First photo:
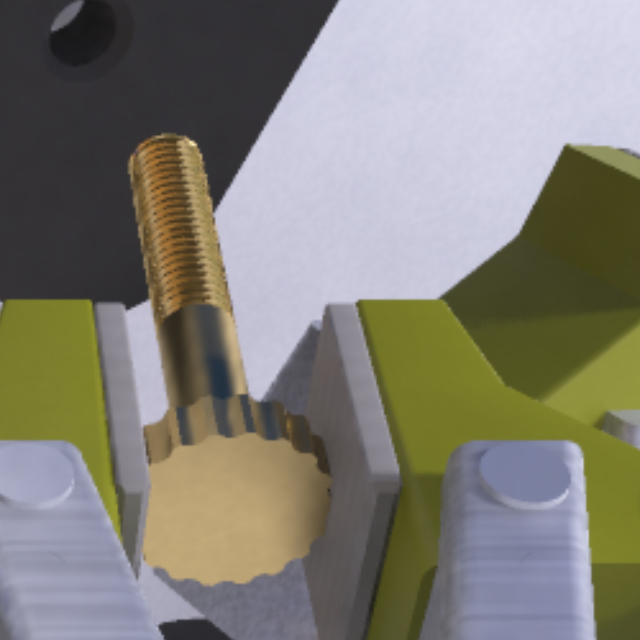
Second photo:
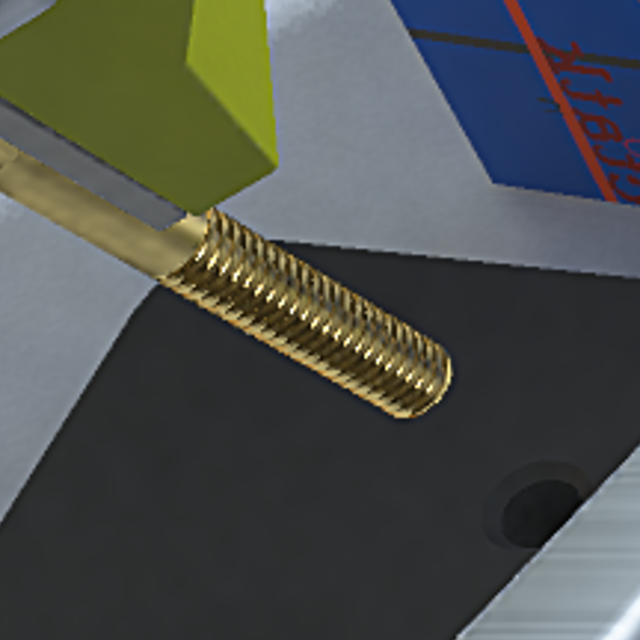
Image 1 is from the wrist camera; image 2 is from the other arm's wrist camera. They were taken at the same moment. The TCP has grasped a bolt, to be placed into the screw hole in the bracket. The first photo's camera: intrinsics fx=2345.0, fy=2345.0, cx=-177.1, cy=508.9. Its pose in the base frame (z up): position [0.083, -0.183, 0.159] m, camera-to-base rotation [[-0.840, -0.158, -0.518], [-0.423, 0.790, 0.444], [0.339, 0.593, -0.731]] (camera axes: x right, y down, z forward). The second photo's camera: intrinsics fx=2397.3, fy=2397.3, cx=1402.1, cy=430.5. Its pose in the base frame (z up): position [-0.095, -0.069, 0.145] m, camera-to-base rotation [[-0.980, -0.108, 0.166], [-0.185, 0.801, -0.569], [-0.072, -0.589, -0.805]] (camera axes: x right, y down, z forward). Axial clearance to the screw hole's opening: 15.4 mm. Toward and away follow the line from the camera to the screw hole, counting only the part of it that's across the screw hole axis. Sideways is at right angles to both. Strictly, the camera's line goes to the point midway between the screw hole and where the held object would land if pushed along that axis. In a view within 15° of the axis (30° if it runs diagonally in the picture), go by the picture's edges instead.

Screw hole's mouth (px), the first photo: (88, 38)
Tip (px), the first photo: (165, 161)
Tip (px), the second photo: (420, 382)
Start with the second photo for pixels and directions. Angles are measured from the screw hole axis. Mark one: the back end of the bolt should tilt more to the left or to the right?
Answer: right
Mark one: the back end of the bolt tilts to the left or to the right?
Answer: left
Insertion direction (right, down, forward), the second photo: [0.07, 0.59, 0.81]
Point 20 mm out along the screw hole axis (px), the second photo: (411, 310)
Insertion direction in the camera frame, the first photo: [-0.34, -0.59, 0.73]
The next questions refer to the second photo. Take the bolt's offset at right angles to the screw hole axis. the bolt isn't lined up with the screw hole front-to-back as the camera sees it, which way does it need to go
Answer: back, away from the camera
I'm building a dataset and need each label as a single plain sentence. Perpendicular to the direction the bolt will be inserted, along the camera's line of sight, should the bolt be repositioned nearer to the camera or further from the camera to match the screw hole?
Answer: It should be repositioned further from the camera.
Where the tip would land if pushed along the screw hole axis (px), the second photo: (517, 528)
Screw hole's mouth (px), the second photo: (536, 505)
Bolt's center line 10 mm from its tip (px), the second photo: (291, 306)
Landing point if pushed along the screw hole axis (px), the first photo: (70, 58)
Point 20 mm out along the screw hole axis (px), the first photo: (216, 173)
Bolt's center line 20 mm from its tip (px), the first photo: (199, 351)
